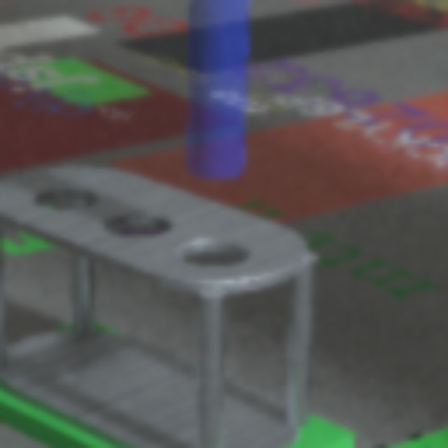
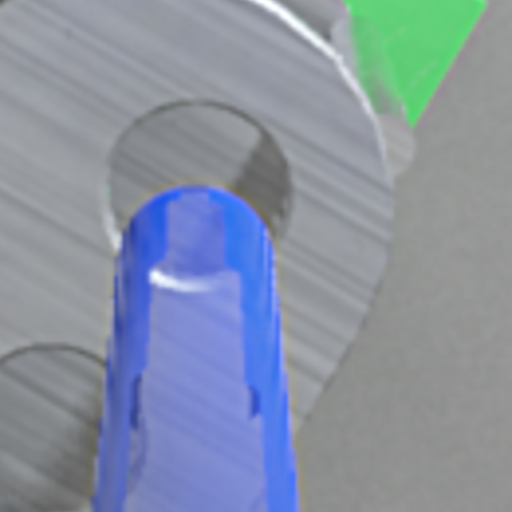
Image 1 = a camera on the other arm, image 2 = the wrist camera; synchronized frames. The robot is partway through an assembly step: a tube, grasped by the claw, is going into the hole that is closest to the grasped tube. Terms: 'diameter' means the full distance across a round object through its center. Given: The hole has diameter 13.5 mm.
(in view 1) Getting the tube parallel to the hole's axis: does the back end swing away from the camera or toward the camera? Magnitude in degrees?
0°
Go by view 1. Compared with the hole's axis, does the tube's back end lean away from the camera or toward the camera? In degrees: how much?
0°
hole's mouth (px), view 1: (213,252)
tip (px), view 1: (215,170)
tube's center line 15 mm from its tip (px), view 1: (217,92)
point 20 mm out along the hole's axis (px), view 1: (216,152)
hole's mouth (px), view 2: (196,195)
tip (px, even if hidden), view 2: (195,259)
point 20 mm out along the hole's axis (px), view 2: (195,274)
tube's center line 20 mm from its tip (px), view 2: (195,353)
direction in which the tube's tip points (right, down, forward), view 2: [0.04, -0.04, 1.00]
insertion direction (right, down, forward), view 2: [0.04, -0.04, 1.00]
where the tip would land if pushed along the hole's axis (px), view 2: (195,195)
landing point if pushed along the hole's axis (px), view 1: (213,252)
